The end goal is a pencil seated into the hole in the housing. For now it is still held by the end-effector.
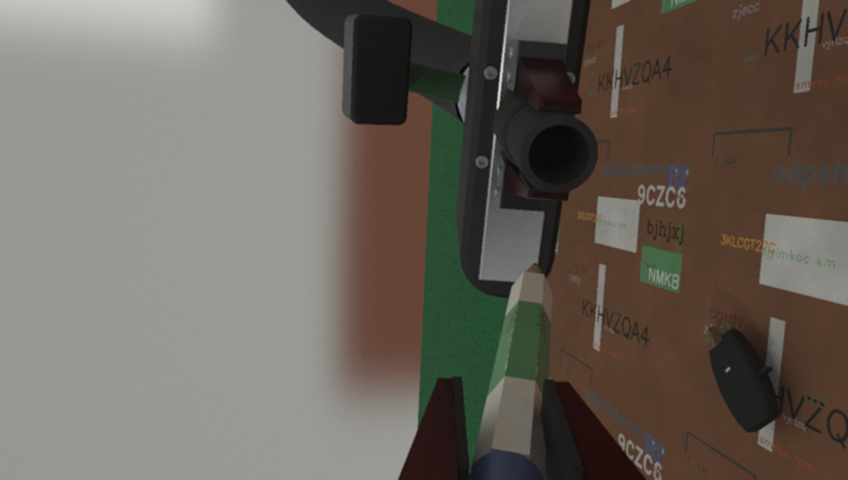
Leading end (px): (535, 264)
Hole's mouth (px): (558, 155)
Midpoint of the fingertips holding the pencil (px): (500, 411)
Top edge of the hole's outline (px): (560, 124)
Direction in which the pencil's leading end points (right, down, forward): [0.20, -0.25, 0.95]
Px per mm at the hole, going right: 3.6
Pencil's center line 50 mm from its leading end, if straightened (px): (570, 345)
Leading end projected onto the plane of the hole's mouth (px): (532, 259)
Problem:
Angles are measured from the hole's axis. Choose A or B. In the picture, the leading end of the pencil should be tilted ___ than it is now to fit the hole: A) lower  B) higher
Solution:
B
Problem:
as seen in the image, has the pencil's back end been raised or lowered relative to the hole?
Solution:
it's been raised.
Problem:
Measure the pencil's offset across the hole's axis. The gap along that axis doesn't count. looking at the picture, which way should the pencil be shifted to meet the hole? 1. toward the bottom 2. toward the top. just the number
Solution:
2
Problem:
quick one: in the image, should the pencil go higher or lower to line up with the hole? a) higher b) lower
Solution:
a
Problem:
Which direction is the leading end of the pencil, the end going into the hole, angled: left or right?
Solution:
right
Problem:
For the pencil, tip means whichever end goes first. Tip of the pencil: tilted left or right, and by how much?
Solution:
Right by 10.9°
